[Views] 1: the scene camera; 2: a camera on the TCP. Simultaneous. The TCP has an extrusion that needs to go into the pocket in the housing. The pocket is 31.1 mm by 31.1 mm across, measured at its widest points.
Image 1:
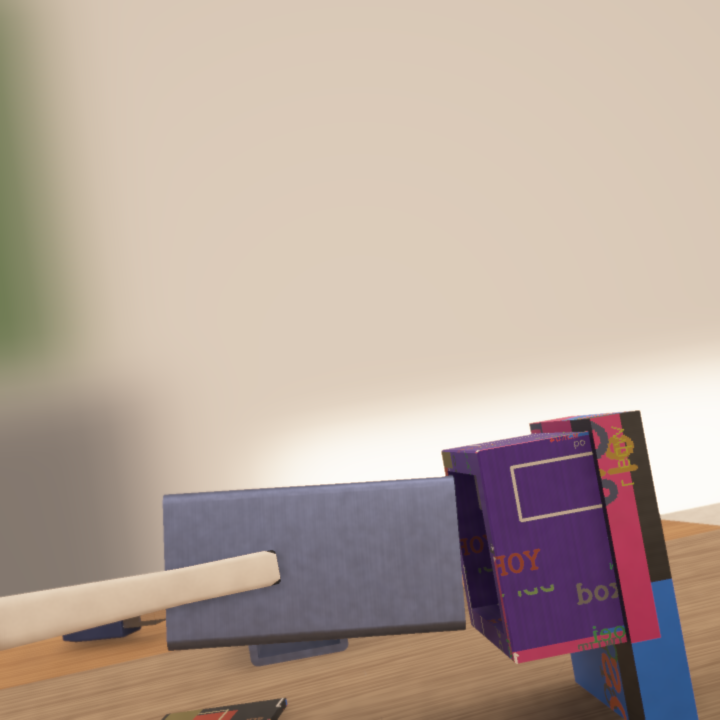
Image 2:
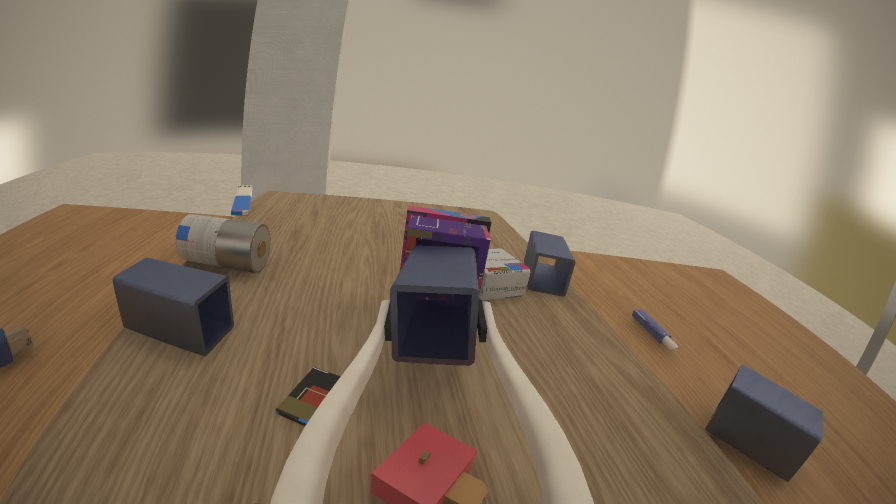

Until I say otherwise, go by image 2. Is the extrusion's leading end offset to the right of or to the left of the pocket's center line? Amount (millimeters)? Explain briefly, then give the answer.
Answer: Tip at (443, 276), pocket at (443, 271)
Gap along the axis ≈ 4.8 mm
Pushed straight in, it lands at (443, 272)
Its miss has a component of 0.0 px left
Scale that way ≈ 2.01 px/mm
Offset = 0.0 / 2.01 = 0.0 mm
Final answer: 0.0 mm
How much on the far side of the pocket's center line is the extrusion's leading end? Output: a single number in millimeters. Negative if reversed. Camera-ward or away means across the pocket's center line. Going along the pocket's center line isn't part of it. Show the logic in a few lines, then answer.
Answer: Image 2: tip at (443, 276), pocket at (443, 271)
Image 1: tip at (451, 552), pocket at (473, 546)
Let g be the gap along the axis, d the offset away from image 2's camera, and s the offset to the right in image 2
s ≈ 0.0 mm
In image 2 it looks 2.3 mm out along the axis: 0.4 g + 0.92 d = 2.3
In image 1 it looks 4.7 mm out along the axis: 0.98 g - 0.18 s = 4.7
Solving: g = 4.8 mm, d = 0.4 mm
Final answer: 0.4
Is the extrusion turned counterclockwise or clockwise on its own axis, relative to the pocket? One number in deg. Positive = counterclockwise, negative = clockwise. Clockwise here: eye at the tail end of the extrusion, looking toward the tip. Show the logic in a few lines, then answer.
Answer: Across its tip, its midline runs from (412, 275) to (473, 277)
Matched to the pocket, that would run from (412, 271) to (473, 281)
So it's rolled about 7° counterclockwise
Final answer: 7
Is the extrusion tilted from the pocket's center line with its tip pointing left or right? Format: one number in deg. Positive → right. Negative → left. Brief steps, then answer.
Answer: Tip at (443, 276)
50 mm back along its center line: (435, 318)
If it were straight, that would be at (442, 332)
The difference has a component of 7.5 px left
At about 2.73 px/mm, that's 7.5 / 2.73 = 2.7 mm
Its tail end leans asin(2.7 / 50) = 3° that way, so its tip points right
Final answer: 3
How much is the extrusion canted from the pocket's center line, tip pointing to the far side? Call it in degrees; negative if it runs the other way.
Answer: 7
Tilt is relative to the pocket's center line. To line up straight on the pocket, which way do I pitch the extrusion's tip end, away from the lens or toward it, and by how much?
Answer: Toward the lens, 7°
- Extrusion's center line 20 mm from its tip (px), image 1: (356, 559)
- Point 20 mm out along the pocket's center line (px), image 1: (380, 563)
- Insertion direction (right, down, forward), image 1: [0.98, -0.16, 0.11]
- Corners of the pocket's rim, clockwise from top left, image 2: (416, 238), (479, 247), (468, 303), (408, 294)
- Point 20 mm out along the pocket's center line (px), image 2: (443, 289)
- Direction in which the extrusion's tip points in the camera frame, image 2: [0.07, -0.26, 0.96]
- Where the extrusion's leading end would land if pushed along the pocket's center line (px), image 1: (474, 548)
